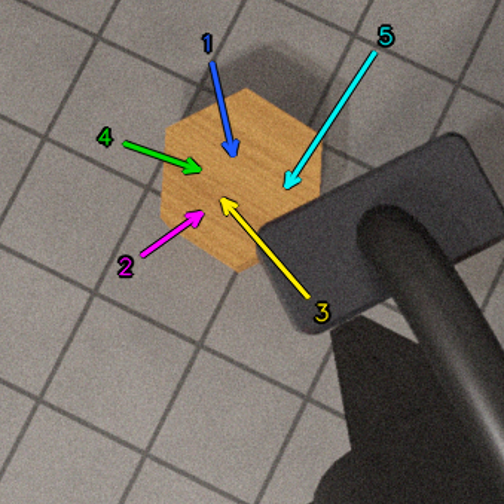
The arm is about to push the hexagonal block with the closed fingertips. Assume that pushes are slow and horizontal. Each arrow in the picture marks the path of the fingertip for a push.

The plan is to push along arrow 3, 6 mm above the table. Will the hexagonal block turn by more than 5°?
Yes
